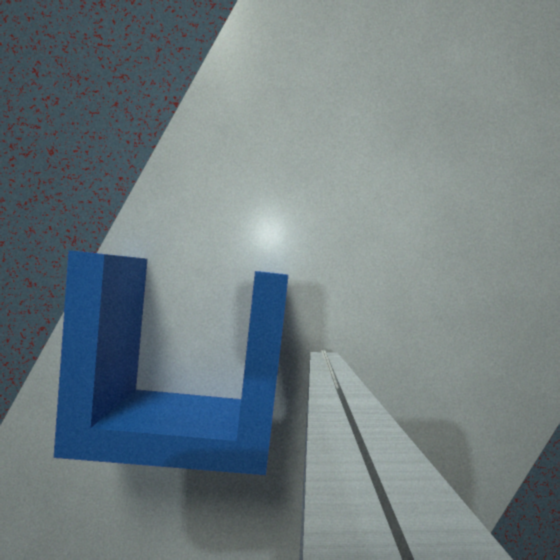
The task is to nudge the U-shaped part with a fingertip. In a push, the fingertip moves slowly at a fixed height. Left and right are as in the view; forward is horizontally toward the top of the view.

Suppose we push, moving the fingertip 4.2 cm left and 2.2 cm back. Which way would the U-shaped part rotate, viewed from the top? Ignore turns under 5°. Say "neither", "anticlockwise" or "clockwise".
clockwise

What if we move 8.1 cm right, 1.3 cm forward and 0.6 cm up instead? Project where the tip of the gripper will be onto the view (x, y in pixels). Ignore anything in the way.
[473, 340]

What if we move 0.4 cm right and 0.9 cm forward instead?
[328, 346]

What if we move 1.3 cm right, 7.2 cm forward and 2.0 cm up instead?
[361, 223]
